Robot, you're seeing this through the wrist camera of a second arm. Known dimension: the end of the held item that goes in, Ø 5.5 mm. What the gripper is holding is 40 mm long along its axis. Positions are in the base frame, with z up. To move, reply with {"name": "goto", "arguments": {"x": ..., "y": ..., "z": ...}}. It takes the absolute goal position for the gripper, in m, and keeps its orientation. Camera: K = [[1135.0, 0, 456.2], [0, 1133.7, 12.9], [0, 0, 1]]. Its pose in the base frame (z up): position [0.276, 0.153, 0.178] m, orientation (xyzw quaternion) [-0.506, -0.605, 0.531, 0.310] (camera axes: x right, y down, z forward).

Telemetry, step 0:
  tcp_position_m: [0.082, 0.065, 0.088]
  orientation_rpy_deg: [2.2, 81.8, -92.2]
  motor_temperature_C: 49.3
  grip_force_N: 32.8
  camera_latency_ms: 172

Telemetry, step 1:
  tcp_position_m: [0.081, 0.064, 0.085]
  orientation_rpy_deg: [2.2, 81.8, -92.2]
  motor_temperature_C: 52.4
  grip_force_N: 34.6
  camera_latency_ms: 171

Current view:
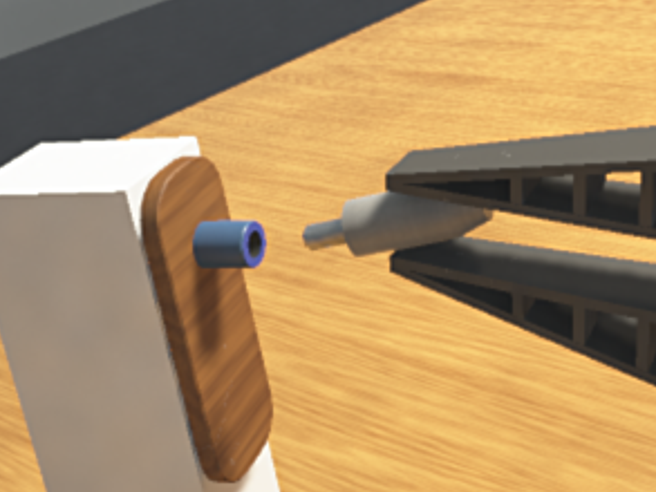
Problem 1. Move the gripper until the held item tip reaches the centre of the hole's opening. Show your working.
Now at [0.081, 0.064, 0.085]
Move by [0.001, -0.012, -0.001]
x: 0.081 + 0.001 = 0.082
y: 0.064 - 0.012 = 0.052
z: 0.085 - 0.001 = 0.084
So: {"name": "goto", "arguments": {"x": 0.082, "y": 0.052, "z": 0.084}}

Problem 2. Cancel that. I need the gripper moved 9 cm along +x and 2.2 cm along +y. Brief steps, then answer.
Now at [0.081, 0.064, 0.085]
Move by [0.090, 0.022, 0.000]
x: 0.081 + 0.090 = 0.171
y: 0.064 + 0.022 = 0.086
z: 0.085 + 0.000 = 0.085
So: {"name": "goto", "arguments": {"x": 0.171, "y": 0.086, "z": 0.085}}

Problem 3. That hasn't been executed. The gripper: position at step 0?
[0.082, 0.065, 0.088]

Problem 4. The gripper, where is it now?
[0.081, 0.064, 0.085]
